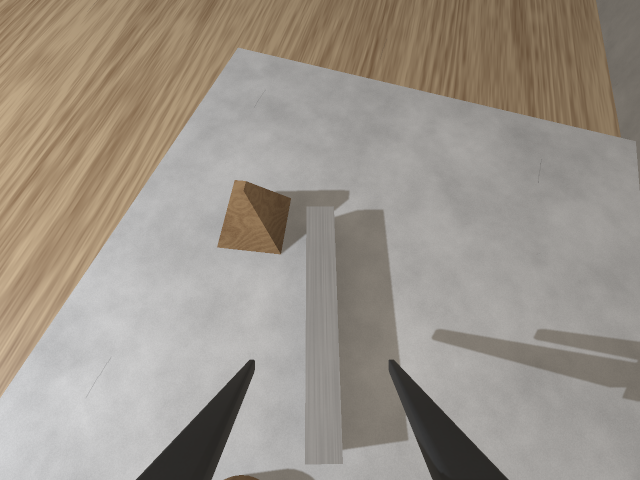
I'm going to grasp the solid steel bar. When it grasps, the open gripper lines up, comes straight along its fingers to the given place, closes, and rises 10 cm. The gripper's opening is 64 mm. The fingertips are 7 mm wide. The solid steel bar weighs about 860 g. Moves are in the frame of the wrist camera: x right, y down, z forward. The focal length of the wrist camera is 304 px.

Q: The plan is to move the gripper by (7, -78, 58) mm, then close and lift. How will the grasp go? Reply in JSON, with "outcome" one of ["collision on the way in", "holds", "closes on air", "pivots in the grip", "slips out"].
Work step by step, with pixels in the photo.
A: Open fingertips: (283, 213) and (378, 212)
Their height above the table: 57 mm
Way in: clear.
Between the pads: nothing. They close 28 mm short of it.
Answer: {"outcome": "closes on air"}

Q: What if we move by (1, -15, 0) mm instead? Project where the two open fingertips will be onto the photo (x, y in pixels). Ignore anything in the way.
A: (256, 333) and (389, 333)

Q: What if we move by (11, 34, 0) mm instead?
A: (278, 435) and (412, 435)
